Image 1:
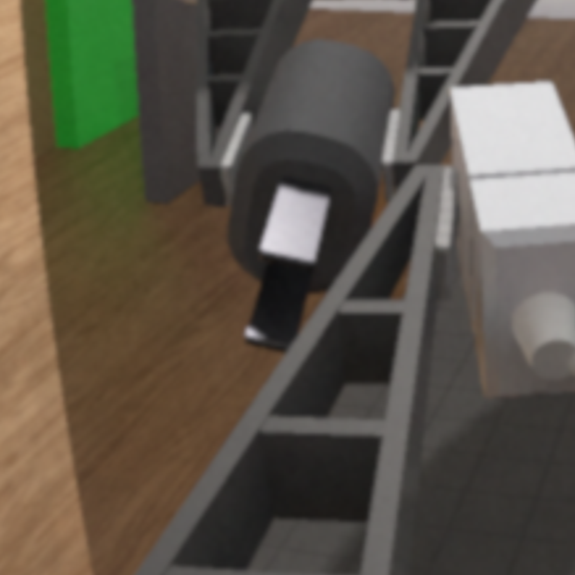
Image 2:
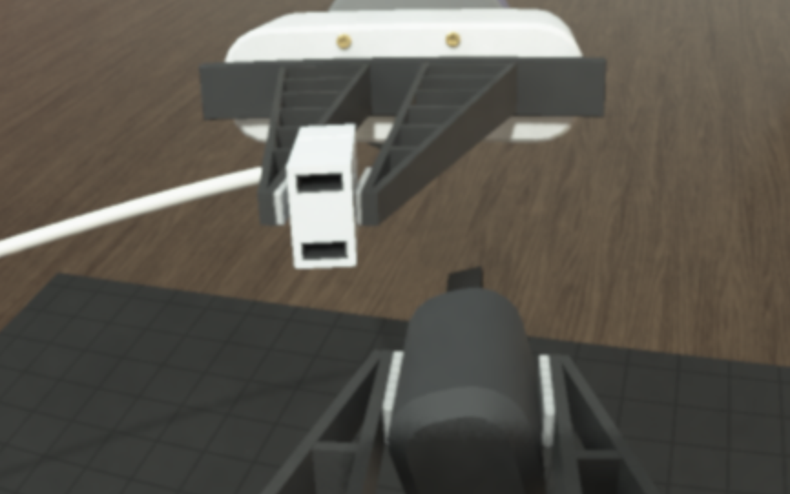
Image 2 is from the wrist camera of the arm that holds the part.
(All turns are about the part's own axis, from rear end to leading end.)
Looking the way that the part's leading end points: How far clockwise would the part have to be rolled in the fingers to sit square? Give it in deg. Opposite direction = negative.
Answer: 16
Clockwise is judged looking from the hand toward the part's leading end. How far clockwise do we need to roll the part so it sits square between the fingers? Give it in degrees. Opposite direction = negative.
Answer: 16
